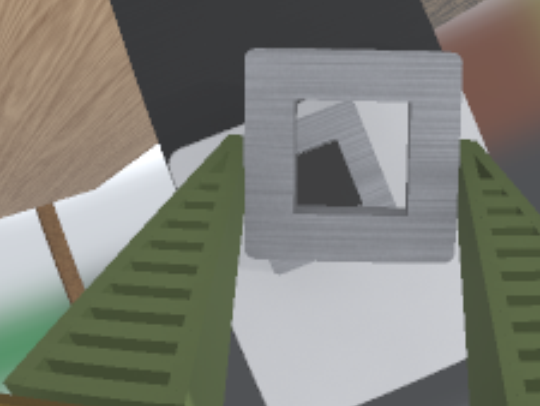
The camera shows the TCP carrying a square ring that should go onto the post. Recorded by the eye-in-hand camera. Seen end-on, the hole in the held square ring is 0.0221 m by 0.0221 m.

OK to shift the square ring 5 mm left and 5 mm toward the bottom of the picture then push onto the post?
Not yet. Swing the square ring's tail end 5.3° right and 13.7° toward the top of the picture, pivoting on its leading end. Twist it 22.6° counterclockwise, as seen from its tail end. Then make that move, and slide it straight on.
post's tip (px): (317, 184)
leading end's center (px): (351, 152)
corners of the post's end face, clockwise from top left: (272, 164), (337, 139), (362, 203), (298, 229)
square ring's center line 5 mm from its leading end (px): (351, 157)
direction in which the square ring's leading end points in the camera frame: [0.00, -0.07, 1.00]
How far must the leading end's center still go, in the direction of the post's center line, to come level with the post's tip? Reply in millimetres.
Unclear from nearly end-on: about 40 to 60 mm. A look from the side would settle it.
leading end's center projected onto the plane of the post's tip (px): (335, 165)
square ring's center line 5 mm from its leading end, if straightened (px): (354, 150)
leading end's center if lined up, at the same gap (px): (328, 178)
